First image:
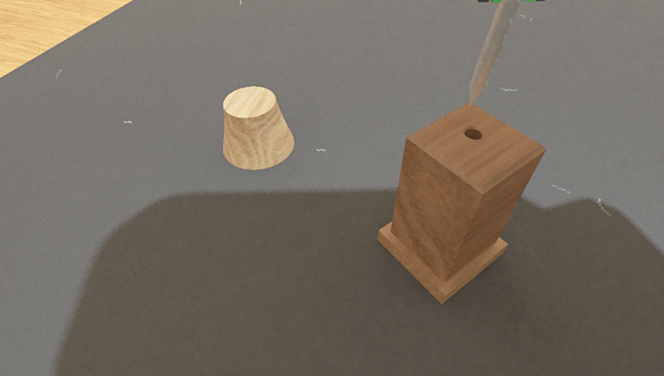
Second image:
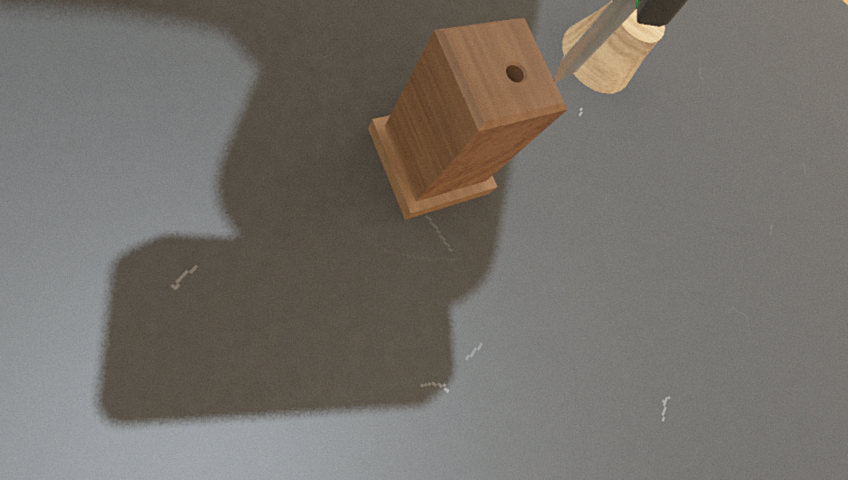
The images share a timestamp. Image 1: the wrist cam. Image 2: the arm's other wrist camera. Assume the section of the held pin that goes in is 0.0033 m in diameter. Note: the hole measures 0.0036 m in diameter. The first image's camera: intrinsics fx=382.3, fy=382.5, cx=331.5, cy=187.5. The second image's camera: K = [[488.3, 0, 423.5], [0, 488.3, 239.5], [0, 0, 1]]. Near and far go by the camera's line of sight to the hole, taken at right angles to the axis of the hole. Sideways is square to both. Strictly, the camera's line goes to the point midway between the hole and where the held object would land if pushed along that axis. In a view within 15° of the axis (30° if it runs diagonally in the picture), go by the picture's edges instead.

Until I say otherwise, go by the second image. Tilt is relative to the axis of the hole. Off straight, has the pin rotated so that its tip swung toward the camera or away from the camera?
Away from the camera
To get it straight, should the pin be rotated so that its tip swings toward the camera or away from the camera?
Toward the camera
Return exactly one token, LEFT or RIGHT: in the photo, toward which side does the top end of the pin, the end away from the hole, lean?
LEFT
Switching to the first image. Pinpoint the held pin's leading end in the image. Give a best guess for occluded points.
[470, 104]
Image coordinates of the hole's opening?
[474, 132]
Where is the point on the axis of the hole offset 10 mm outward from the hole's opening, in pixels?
[487, 92]
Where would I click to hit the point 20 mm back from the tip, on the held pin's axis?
[504, 14]
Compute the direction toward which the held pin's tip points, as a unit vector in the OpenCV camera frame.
[-0.02, 0.62, 0.78]
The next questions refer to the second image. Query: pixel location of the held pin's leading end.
[554, 81]
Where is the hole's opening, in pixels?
[516, 72]
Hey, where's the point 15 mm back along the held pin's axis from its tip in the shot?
[606, 24]
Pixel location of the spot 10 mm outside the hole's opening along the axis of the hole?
[546, 35]
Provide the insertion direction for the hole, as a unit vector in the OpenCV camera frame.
[-0.32, 0.28, 0.90]
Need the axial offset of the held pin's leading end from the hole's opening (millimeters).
2.2 mm
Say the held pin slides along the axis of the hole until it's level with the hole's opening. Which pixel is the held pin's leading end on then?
[547, 87]
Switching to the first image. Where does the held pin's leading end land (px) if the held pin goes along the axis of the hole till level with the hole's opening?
[467, 113]
